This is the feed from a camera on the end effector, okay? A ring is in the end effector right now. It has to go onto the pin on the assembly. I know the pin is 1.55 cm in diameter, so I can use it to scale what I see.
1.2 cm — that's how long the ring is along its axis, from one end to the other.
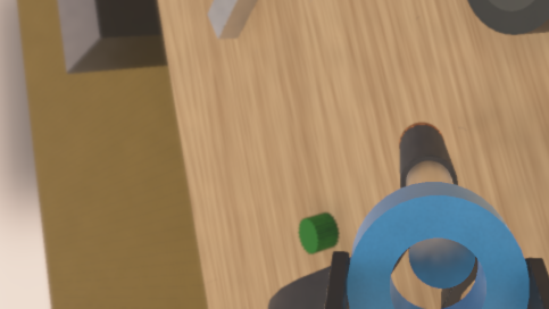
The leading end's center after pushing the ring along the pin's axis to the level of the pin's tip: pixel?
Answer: (431, 250)

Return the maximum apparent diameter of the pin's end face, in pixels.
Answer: 67

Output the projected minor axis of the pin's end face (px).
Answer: 65

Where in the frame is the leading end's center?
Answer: (433, 264)

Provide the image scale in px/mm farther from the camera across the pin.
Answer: 4.3

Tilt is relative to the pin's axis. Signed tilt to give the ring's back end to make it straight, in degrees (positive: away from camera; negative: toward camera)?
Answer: +2°

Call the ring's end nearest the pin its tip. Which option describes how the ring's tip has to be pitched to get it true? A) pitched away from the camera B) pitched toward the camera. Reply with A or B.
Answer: B

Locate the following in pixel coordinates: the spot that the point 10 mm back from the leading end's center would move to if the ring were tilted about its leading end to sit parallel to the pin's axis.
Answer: (436, 284)

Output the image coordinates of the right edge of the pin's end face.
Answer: (474, 250)

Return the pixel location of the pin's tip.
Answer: (442, 255)

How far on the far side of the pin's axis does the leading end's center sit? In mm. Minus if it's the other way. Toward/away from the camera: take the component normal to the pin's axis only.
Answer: -1

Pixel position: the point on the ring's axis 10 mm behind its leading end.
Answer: (437, 282)

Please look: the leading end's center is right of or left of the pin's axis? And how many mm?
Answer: 2 mm left

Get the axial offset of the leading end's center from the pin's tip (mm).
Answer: 8

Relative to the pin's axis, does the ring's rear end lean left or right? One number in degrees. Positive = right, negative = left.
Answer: 1

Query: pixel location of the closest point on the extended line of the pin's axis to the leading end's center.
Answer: (444, 269)
